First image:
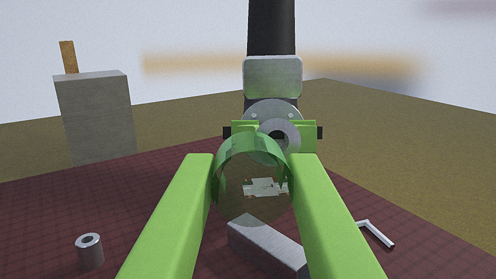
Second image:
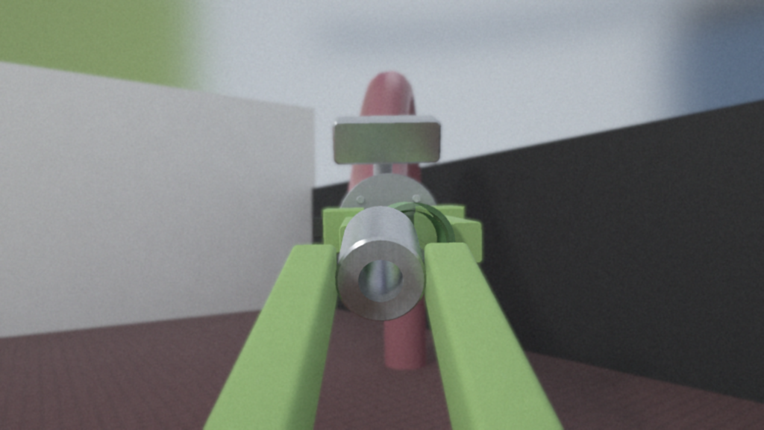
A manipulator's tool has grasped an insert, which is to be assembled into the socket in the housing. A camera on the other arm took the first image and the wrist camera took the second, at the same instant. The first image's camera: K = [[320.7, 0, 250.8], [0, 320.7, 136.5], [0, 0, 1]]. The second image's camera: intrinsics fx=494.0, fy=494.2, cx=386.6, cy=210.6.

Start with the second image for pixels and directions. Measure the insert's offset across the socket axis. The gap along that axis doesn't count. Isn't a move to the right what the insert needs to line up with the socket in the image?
Yes
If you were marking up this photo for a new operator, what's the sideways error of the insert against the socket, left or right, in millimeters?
Left, 14.5 mm
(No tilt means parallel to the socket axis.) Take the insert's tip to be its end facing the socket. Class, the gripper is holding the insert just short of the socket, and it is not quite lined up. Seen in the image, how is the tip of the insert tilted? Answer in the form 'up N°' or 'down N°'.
up 14°
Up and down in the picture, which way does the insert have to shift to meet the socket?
Down
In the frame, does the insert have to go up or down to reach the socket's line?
It has to go down in the frame.
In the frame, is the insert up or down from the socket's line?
It's up from the line in the frame.
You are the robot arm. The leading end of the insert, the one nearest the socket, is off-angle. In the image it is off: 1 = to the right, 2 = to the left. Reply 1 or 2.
1
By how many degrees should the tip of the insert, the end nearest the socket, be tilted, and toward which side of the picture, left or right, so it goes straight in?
5° to the left
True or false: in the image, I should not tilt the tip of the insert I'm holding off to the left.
False
